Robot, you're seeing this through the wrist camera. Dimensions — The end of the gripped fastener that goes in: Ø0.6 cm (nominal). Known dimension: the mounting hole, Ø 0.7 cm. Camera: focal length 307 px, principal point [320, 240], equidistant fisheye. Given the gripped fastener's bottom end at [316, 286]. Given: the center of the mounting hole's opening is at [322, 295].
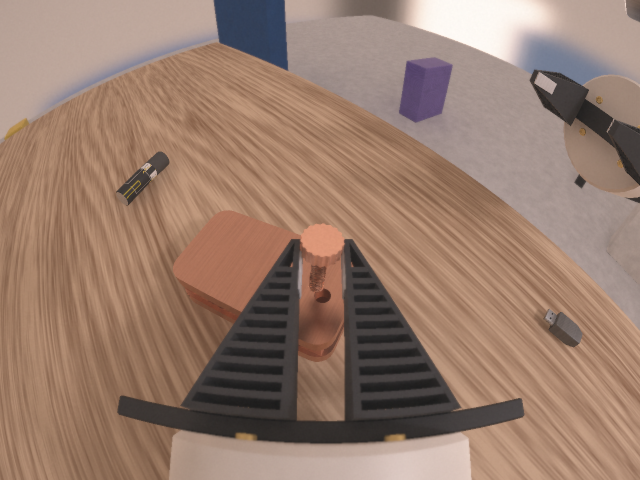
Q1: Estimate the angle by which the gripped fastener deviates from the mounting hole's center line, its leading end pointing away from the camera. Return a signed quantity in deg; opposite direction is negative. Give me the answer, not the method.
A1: -1
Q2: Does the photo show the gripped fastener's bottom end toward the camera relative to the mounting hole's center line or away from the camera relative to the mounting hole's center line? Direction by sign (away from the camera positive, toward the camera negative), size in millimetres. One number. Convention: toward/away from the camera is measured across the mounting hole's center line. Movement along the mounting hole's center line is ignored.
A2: +1
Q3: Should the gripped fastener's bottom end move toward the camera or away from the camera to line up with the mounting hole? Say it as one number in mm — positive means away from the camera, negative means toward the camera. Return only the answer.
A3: -1
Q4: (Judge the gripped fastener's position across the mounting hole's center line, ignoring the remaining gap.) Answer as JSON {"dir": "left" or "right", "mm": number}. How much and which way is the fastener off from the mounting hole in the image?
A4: {"dir": "left", "mm": 3}
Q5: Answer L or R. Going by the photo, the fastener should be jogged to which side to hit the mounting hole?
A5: R
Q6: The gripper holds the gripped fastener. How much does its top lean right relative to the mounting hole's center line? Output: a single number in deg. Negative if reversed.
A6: +5
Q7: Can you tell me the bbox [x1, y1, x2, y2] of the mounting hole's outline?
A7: [314, 288, 331, 303]
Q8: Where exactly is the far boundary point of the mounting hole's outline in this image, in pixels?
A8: [322, 288]
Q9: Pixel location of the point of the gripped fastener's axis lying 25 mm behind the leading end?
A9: [321, 246]
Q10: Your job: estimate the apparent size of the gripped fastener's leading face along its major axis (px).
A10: 15 px
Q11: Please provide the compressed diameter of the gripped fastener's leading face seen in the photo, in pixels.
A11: 12 px
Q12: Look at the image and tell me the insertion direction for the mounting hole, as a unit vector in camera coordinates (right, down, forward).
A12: [0.00, 0.63, 0.77]
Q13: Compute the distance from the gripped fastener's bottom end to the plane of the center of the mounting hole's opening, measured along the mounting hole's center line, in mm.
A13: 7 mm
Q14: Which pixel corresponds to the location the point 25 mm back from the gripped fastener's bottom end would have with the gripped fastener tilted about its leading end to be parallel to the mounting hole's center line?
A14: [315, 248]
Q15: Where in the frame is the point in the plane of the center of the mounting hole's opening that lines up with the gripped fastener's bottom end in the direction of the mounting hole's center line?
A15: [316, 294]
